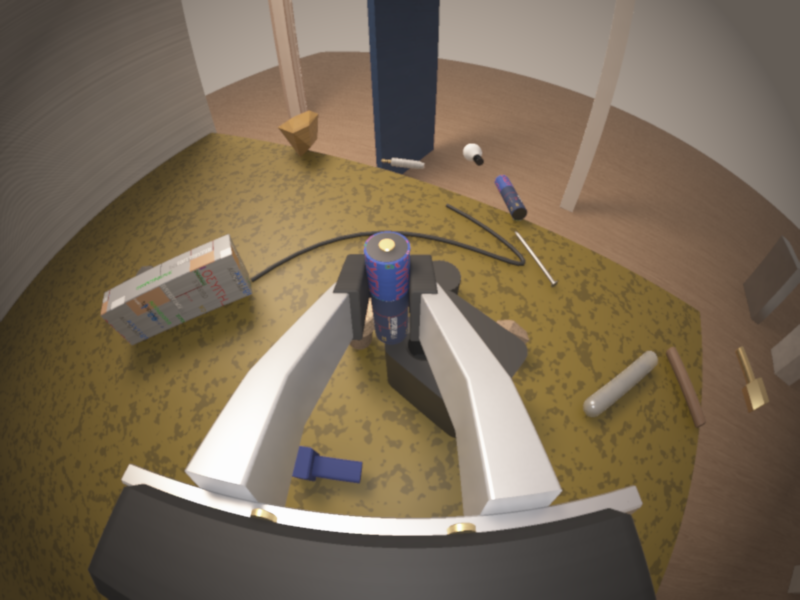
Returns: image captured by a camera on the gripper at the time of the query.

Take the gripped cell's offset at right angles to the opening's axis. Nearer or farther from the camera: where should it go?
nearer
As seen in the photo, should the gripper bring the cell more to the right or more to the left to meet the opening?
It should bring it more to the right.
